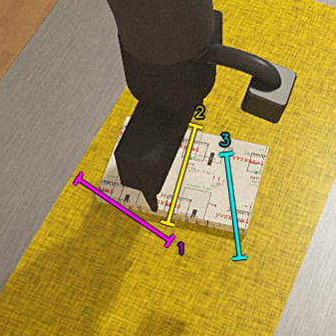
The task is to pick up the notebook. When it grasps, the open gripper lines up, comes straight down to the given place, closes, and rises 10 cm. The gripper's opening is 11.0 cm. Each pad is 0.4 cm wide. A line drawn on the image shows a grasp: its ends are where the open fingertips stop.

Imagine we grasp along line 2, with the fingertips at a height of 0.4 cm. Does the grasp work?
Yes.
